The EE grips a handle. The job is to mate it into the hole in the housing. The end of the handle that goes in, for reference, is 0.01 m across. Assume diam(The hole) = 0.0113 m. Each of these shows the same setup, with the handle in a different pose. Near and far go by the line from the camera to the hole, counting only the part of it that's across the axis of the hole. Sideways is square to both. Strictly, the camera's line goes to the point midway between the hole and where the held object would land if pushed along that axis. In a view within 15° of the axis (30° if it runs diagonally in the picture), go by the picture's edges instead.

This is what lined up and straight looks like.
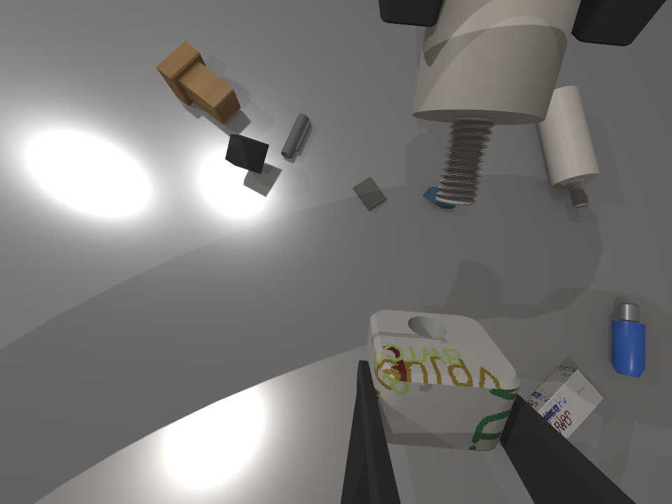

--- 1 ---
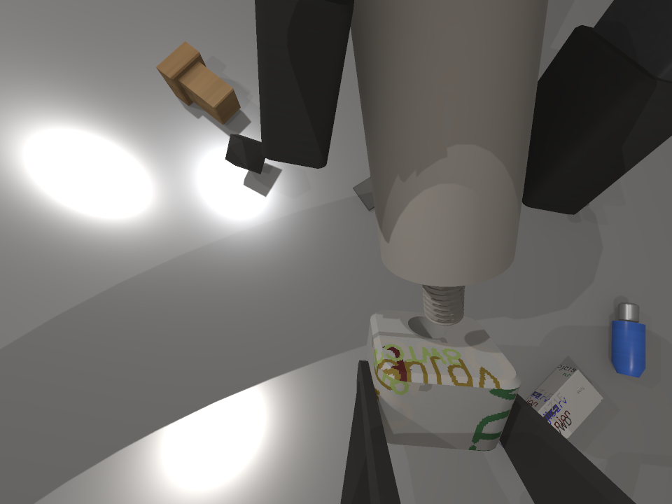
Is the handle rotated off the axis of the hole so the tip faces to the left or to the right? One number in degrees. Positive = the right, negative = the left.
+10

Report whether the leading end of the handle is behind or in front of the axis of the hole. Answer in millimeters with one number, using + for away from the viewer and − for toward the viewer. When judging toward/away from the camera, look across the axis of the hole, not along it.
-8

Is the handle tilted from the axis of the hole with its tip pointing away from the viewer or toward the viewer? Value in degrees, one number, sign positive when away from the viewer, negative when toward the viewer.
+15

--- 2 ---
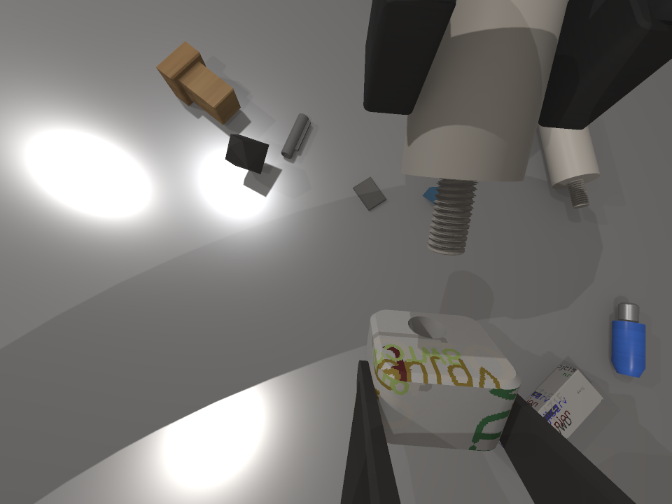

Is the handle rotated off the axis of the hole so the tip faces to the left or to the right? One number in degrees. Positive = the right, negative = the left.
+2

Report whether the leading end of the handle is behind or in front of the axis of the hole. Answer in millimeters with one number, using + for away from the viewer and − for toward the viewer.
0

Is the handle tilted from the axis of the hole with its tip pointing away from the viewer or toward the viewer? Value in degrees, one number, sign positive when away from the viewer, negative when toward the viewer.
0

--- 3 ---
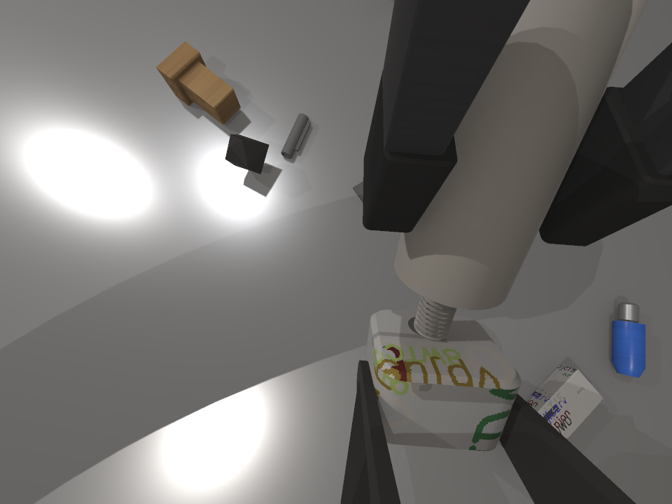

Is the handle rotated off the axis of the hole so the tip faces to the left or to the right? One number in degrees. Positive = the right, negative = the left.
-4

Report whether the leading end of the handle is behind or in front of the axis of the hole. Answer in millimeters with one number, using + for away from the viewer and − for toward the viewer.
-2

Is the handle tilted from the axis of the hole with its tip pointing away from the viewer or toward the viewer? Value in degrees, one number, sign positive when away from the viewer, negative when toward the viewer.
+9

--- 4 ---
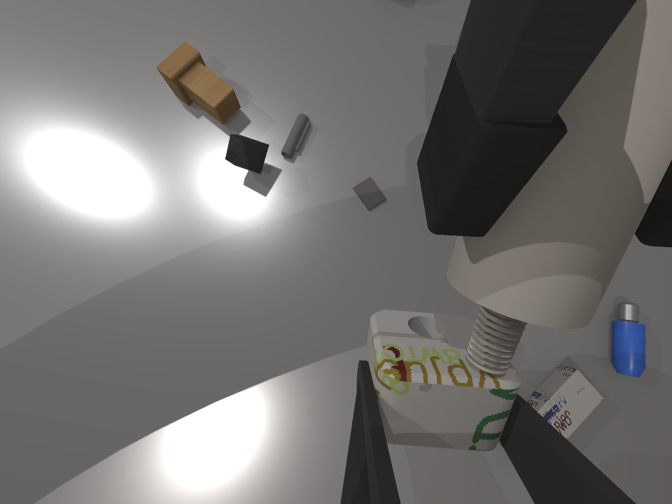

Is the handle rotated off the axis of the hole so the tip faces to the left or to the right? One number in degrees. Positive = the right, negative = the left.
-2

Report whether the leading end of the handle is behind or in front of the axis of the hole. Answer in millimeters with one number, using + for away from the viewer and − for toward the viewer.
-10
